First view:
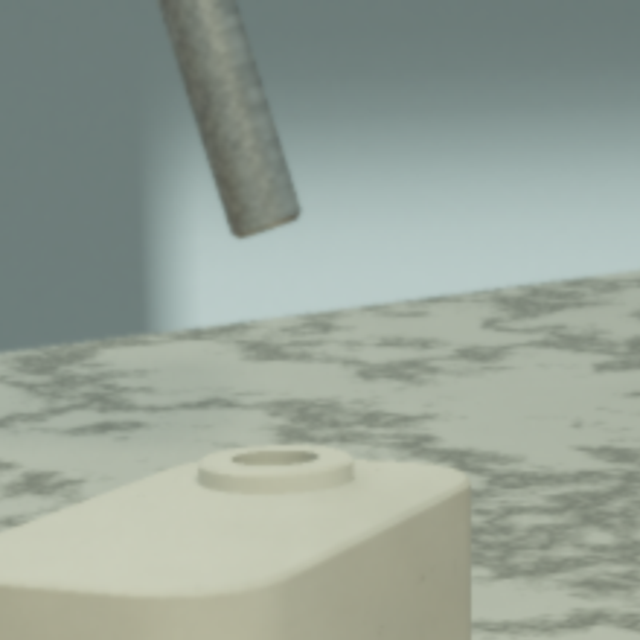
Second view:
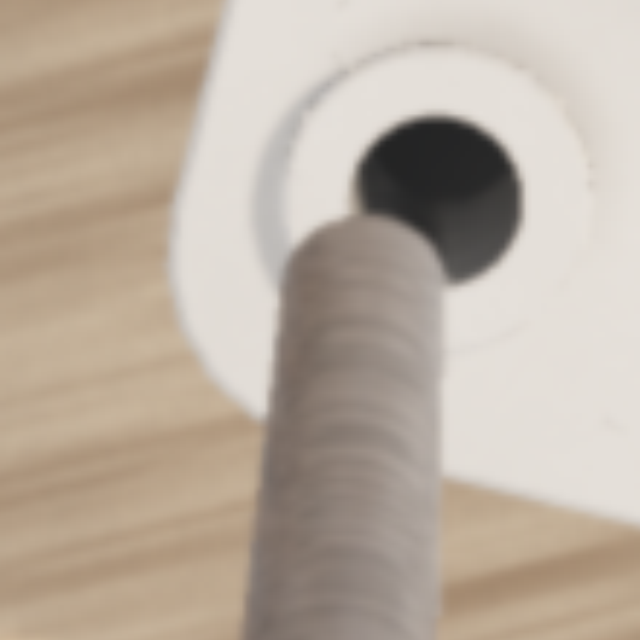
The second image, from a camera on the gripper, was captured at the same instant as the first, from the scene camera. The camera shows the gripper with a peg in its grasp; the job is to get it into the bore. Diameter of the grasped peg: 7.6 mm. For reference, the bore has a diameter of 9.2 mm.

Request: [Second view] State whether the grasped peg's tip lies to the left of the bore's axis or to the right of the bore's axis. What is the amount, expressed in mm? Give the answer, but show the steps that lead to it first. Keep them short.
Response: Tip at (363, 283), bore at (436, 201)
Gap along the axis ≈ 23.3 mm
Pushed straight in, it lands at (379, 216)
Its miss has a component of 56.5 px left
Scale that way ≈ 19.35 px/mm
Offset = 56.5 / 19.35 = 2.9 mm
Final answer: 2.9 mm left
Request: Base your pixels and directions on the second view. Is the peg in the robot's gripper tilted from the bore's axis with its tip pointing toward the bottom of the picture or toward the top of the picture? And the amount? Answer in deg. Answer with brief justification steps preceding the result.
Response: Tip at (363, 283)
20 mm back along its center line: (349, 488)
If it were straight, that would be at (346, 355)
The difference has a component of 136.1 px toward the bottom of the picture
At about 23.89 px/mm, that's 136.1 / 23.89 = 5.7 mm
Its tail end leans asin(5.7 / 20) = 17° that way, so its tip points toward the top of the picture
Final answer: 17° up
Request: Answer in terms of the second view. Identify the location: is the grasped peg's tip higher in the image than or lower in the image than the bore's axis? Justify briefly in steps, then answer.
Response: Tip at (363, 283), bore at (436, 201)
Gap along the axis ≈ 23.3 mm
Pushed straight in, it lands at (379, 216)
Its miss has a component of 14.4 px toward the bottom of the picture
Scale that way ≈ 19.2 px/mm
Offset = 14.4 / 19.2 = 0.8 mm
Final answer: lower
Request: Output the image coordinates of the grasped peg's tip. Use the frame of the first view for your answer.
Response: (268, 229)
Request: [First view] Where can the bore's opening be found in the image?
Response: (275, 458)
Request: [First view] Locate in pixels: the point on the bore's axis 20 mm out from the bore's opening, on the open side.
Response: (271, 264)
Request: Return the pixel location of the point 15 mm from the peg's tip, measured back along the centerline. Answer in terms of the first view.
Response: (223, 87)
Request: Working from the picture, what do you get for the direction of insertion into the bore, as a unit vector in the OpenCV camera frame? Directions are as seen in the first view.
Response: [0.05, 0.96, 0.27]
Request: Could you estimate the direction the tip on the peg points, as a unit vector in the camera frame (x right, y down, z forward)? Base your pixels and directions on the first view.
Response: [0.32, 0.93, 0.18]
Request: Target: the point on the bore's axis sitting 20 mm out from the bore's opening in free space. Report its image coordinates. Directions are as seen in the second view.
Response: (428, 256)
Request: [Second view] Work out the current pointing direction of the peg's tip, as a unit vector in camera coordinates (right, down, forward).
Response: [-0.05, -0.34, 0.94]
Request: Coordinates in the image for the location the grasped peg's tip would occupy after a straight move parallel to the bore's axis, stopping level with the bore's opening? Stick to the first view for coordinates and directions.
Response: (273, 453)
